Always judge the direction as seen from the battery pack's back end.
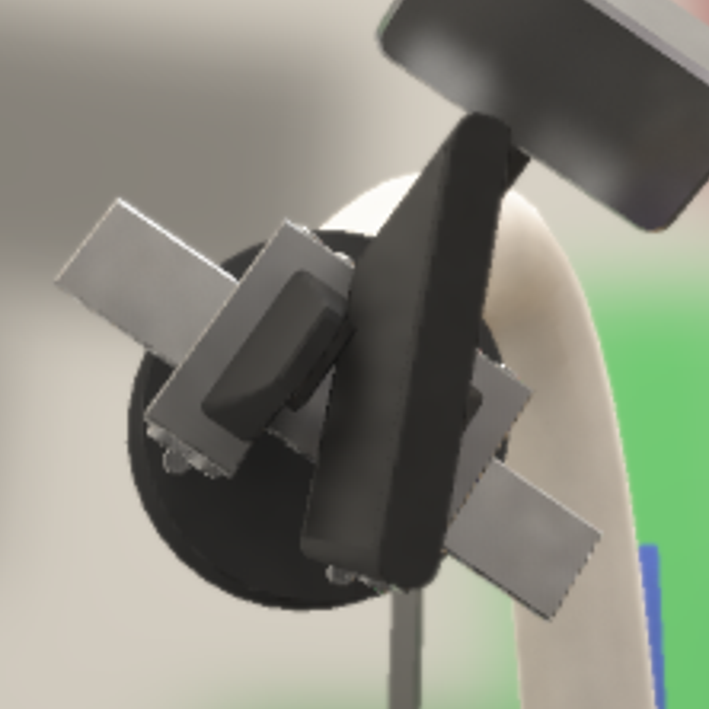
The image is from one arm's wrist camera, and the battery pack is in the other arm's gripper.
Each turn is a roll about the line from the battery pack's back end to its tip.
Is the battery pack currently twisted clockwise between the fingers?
yes

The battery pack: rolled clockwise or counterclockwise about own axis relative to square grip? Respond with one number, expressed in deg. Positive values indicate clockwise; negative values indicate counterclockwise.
23
